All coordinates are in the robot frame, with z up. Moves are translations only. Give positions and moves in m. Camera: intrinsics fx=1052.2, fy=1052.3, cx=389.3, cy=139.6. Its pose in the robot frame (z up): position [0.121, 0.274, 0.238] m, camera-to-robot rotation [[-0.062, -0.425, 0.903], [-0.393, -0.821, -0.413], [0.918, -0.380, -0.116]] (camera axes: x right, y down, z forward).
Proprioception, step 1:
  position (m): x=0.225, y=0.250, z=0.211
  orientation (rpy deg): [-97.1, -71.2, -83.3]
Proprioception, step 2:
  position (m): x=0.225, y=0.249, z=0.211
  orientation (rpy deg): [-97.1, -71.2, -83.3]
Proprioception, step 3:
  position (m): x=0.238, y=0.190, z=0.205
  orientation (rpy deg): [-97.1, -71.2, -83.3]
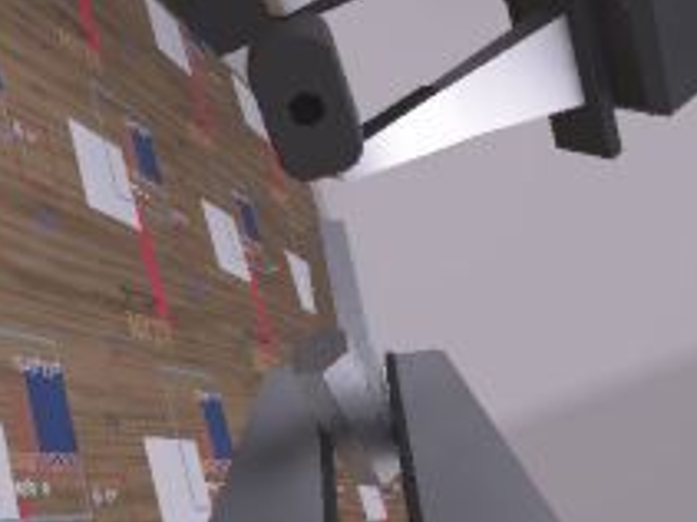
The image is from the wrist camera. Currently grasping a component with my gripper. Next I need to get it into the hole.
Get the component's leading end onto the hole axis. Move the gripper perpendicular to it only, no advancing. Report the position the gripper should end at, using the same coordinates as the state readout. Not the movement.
x=0.238, y=0.188, z=0.202

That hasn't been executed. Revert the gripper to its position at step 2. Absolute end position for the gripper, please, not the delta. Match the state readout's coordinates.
x=0.225, y=0.249, z=0.211
